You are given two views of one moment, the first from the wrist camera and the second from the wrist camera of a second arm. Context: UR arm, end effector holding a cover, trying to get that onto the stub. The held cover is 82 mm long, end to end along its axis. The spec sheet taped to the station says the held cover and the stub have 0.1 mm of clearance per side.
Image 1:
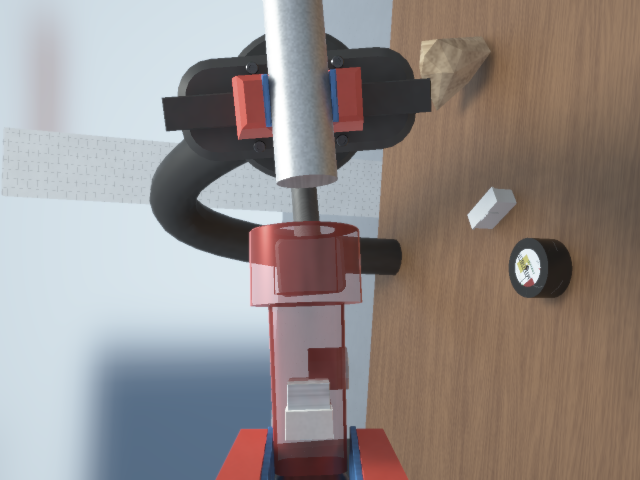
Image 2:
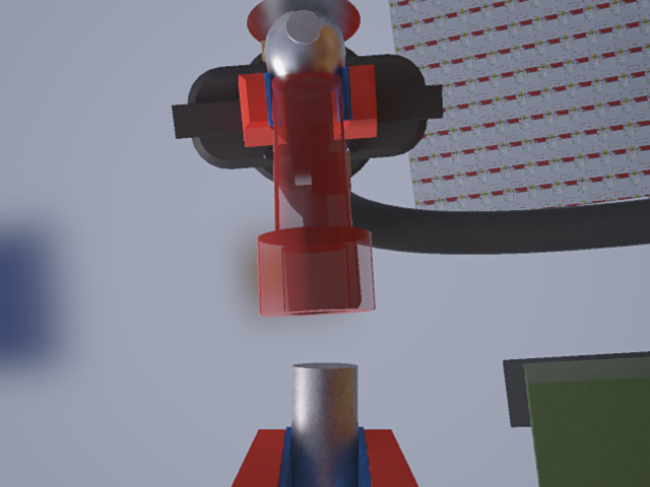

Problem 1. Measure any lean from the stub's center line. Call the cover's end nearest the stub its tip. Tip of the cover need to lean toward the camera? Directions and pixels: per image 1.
Yes
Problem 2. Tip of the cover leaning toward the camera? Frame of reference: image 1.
No
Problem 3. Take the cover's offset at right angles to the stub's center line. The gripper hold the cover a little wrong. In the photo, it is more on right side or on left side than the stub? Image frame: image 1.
Left side
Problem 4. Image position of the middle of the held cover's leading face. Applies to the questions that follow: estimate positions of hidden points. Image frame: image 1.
(304, 231)
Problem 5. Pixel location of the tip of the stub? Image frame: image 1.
(307, 181)
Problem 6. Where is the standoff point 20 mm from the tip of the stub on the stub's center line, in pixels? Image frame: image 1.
(314, 270)
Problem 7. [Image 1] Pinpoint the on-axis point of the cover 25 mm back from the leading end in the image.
(307, 344)
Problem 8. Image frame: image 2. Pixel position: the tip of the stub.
(324, 365)
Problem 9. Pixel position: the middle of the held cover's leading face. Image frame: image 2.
(317, 312)
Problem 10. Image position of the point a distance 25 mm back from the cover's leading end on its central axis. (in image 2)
(312, 197)
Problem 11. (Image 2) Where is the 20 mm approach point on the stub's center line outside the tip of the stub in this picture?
(324, 270)
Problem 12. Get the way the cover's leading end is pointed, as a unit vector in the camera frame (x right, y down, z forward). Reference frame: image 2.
[0.05, 0.99, -0.16]
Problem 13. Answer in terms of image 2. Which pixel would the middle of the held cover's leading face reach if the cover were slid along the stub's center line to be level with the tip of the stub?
(317, 365)
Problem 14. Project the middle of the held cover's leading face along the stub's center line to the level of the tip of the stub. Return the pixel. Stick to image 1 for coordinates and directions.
(300, 183)
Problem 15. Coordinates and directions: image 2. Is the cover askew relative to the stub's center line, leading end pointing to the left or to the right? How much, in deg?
3° right
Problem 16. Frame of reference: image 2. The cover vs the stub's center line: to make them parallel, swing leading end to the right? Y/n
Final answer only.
No
